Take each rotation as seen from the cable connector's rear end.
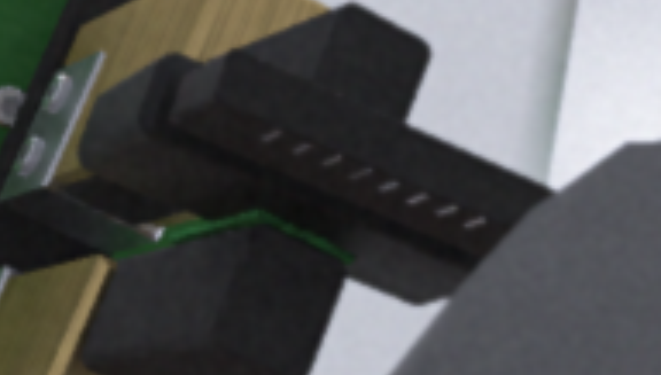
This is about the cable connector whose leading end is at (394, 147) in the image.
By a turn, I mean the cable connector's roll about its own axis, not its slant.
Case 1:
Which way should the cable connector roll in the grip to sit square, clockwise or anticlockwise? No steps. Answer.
anticlockwise
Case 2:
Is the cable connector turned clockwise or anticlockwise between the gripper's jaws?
clockwise
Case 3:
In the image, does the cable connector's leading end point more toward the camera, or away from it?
toward
